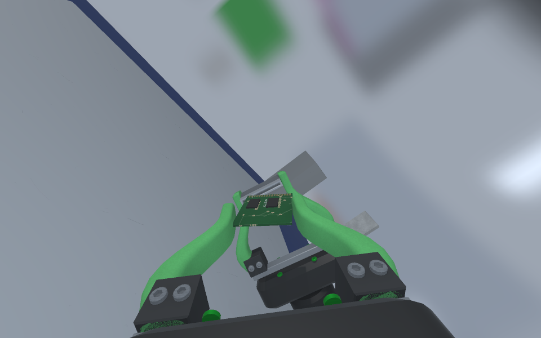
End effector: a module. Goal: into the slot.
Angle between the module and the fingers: 11 degrees

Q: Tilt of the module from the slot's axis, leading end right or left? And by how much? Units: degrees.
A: Right, 10 degrees

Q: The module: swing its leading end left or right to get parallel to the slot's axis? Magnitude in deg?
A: Left, 10 degrees
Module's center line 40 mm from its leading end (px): (262, 220)
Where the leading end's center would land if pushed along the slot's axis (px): (268, 189)

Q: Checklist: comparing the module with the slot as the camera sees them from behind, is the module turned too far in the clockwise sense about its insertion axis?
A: Yes

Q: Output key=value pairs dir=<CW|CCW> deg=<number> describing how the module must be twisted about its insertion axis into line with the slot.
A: dir=CCW deg=21

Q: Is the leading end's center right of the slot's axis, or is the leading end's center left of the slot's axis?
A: Right
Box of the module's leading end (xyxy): [247, 193, 292, 197]
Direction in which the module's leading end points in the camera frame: [0.12, -0.25, 0.96]
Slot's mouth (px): (261, 193)
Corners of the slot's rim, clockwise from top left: (242, 201), (279, 182), (280, 184), (243, 203)
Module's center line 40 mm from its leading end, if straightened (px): (274, 215)
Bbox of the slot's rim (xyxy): [242, 182, 280, 203]

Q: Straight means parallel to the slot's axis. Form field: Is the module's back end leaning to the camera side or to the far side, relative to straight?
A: The back end leans 3° to the far side.

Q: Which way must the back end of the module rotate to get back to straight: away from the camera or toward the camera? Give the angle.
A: Toward the camera, 3°

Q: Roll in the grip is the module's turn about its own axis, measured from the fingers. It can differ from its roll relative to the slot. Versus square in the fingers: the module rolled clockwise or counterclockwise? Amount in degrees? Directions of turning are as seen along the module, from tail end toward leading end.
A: 0 degrees
